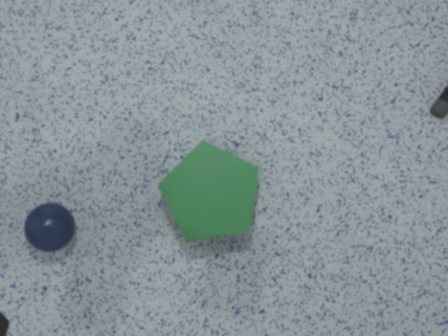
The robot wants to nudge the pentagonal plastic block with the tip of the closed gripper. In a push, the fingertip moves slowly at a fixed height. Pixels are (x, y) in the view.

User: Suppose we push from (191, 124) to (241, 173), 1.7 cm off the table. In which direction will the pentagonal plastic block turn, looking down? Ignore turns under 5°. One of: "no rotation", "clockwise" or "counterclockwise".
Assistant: clockwise
